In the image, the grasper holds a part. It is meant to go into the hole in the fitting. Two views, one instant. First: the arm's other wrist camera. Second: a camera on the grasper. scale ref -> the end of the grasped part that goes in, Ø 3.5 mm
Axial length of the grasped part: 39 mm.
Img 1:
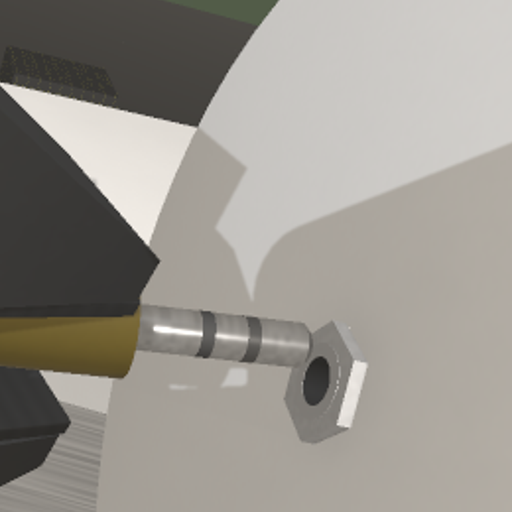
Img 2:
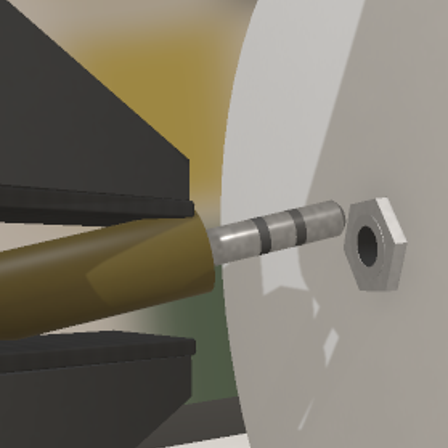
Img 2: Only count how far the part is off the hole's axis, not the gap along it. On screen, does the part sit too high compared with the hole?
Yes
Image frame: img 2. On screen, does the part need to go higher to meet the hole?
No
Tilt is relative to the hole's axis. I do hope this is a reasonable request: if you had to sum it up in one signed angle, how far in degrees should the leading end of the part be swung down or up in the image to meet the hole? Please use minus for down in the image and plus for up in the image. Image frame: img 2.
-7°
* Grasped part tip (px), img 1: [305, 345]
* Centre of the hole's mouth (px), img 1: [316, 381]
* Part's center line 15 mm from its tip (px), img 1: [113, 324]
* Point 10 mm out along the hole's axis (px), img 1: [199, 355]
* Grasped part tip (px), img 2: [339, 217]
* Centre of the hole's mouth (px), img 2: [367, 246]
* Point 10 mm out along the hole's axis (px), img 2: [267, 257]
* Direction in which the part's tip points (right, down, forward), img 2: [0.96, -0.23, 0.13]
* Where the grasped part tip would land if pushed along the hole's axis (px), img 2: [364, 214]
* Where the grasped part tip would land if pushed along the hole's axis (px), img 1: [335, 352]
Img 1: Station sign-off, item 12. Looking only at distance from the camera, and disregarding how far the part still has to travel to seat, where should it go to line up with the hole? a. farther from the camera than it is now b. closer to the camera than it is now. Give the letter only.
a
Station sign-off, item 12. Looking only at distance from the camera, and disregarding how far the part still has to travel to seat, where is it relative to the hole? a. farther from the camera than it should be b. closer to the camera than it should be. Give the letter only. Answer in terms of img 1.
b
